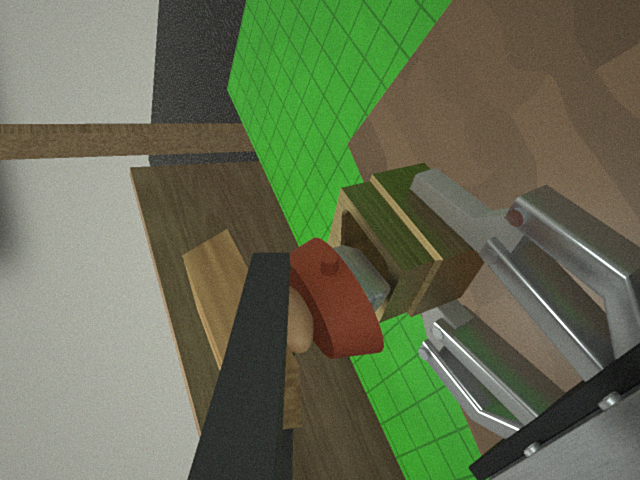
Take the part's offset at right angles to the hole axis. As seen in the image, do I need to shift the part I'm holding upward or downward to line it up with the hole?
upward

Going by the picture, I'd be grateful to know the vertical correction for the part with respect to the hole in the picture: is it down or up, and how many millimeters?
Up, 8 mm

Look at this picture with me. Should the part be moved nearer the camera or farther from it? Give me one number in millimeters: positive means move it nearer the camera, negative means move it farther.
-5 mm

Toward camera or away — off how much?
5 mm toward the camera.

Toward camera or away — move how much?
5 mm away from the camera.

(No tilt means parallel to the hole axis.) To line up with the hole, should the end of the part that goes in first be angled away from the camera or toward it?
away

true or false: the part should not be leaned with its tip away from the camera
false

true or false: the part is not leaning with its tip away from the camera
true

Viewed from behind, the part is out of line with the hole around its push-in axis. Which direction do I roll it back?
Clockwise

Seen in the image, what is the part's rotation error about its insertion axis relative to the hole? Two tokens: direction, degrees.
anticlockwise 10

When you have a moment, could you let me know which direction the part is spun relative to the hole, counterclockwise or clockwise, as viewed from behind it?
Counterclockwise

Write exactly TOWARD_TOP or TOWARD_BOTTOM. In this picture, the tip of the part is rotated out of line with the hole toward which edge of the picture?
TOWARD_TOP

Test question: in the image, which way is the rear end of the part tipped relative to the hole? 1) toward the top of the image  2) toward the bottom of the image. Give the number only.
2
